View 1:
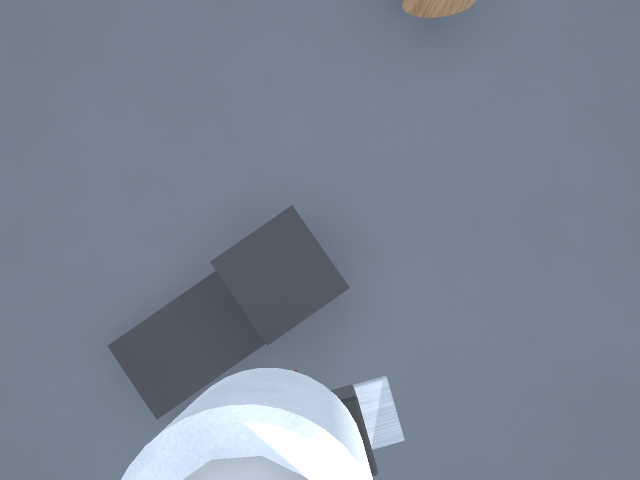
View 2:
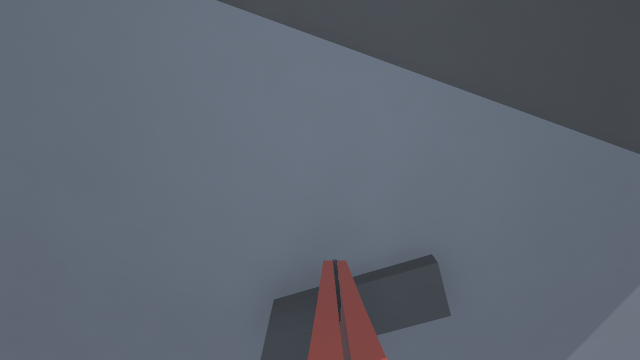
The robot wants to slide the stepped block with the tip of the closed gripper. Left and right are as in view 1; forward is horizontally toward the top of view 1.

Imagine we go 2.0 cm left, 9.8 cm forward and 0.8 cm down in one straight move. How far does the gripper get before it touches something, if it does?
About 1.8 cm
